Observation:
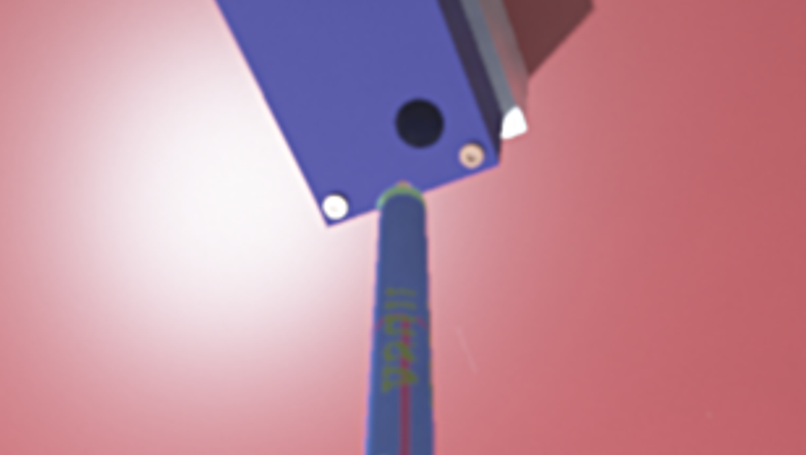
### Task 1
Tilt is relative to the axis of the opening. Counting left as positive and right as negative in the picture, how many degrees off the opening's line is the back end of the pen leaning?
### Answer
-7°

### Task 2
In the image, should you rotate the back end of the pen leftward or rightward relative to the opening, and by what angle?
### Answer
Leftward, 7°

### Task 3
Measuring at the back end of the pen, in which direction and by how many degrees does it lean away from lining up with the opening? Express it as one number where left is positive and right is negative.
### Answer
-7°
